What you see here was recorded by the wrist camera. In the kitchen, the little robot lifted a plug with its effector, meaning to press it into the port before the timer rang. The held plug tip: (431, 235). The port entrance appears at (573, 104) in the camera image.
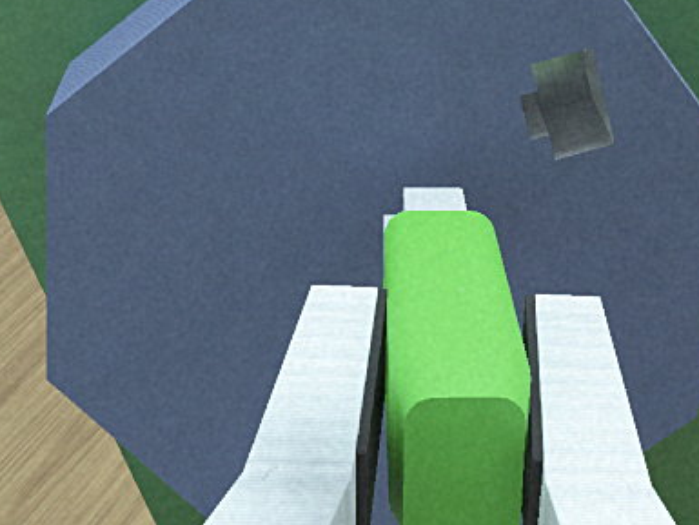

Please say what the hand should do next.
Tilt the plug's rear end 6 degrees away from the camera, pivoting on its leading end. Twist it 17 degrees counterclockwise, as seen from its rear end. Move the plug 19.9 mm right and 8.1 mm towards the camera. Then guide it straight in.

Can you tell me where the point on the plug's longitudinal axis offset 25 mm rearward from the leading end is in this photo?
(443, 322)

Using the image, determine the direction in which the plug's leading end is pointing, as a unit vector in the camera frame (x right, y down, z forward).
[-0.12, -0.38, 0.92]

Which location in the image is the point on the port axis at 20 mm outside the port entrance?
(604, 174)

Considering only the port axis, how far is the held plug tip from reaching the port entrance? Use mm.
5.9 mm

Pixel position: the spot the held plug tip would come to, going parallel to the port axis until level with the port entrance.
(428, 213)

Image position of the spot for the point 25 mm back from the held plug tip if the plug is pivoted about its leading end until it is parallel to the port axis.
(450, 346)
